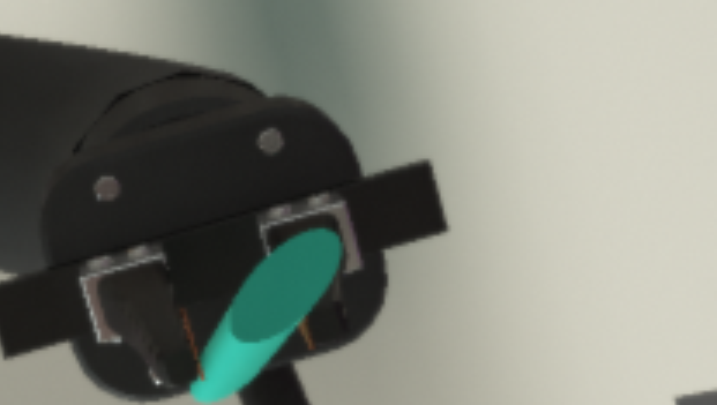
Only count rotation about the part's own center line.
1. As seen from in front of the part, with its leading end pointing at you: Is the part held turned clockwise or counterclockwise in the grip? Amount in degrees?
counterclockwise, 29.9 degrees

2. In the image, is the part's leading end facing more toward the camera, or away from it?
toward

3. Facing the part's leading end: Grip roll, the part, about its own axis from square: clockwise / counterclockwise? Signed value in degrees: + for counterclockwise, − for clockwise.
29.9

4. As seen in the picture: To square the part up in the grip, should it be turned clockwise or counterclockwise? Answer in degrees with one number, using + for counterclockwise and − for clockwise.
-29.9
